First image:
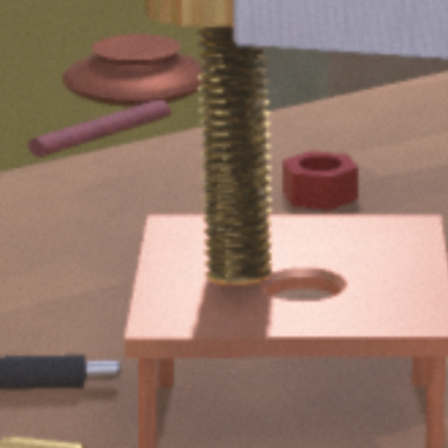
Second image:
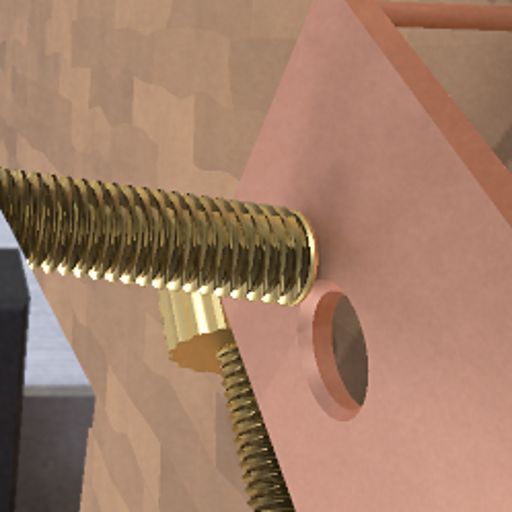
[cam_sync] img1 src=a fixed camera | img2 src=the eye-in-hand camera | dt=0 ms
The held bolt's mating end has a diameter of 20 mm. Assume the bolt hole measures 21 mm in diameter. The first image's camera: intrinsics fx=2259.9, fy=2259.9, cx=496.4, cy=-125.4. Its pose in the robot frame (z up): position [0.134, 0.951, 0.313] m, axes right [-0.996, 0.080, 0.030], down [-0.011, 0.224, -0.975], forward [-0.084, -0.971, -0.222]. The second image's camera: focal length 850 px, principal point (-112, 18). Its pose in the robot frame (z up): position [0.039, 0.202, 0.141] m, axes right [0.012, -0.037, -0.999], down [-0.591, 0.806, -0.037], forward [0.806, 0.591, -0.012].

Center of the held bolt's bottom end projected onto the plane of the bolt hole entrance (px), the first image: (239, 279)
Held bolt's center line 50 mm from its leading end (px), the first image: (234, 104)
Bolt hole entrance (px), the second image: (330, 348)
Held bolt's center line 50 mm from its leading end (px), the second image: (53, 223)
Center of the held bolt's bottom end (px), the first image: (239, 275)
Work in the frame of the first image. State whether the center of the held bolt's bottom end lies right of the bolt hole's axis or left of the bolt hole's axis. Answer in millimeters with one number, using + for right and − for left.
-18.4
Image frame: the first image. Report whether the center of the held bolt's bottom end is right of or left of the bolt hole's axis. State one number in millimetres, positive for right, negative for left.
-18.4
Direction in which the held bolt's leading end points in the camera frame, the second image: [0.99, 0.15, 0.05]
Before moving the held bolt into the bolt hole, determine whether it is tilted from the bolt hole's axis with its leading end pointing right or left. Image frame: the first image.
Right
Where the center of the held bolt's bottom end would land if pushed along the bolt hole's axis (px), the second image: (298, 257)
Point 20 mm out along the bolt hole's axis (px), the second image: (224, 345)
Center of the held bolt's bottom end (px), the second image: (293, 257)
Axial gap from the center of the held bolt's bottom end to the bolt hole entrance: 1.2 mm
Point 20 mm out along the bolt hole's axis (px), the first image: (304, 218)
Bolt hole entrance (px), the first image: (303, 284)
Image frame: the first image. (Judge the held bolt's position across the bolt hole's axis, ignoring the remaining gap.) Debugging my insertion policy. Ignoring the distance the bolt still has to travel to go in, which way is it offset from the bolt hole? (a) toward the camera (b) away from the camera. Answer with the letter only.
b
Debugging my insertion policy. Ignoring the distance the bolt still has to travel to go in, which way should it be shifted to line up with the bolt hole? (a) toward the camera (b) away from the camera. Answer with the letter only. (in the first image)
a
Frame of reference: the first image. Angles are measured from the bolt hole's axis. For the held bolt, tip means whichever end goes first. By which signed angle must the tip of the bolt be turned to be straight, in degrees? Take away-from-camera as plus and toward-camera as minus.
+7°
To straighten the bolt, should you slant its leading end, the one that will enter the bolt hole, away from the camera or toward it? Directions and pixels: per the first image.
away
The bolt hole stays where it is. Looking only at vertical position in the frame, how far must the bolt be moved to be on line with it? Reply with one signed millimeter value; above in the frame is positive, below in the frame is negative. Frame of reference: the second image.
-16.9 mm
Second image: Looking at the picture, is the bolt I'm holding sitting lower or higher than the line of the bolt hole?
higher
